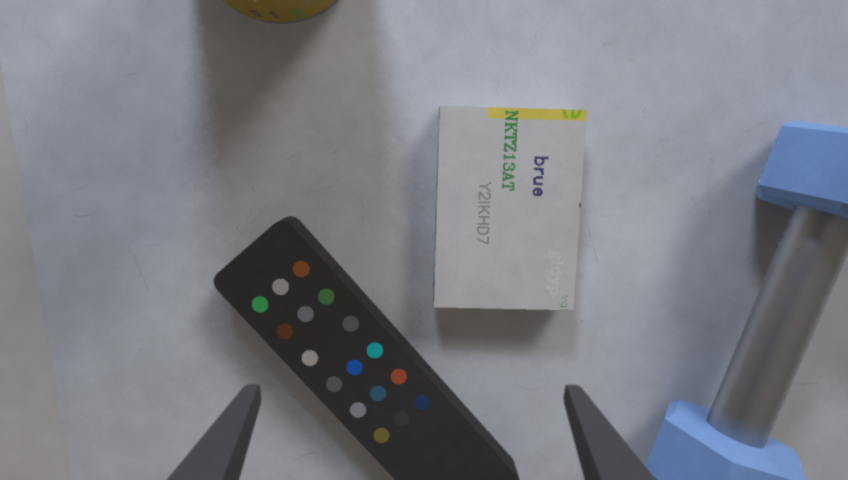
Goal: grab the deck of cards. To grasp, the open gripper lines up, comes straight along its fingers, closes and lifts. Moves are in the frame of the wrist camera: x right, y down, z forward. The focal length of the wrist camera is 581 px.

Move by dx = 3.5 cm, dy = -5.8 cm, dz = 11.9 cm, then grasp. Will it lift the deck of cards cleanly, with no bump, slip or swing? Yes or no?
Yes

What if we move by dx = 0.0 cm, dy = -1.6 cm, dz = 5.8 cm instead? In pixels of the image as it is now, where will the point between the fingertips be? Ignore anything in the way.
(416, 300)

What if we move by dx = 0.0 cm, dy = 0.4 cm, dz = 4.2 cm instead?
(415, 369)

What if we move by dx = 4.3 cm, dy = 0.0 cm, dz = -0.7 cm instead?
(599, 399)

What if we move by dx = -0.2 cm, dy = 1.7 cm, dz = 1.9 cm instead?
(405, 436)

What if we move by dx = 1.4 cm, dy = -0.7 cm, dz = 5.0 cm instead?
(458, 329)
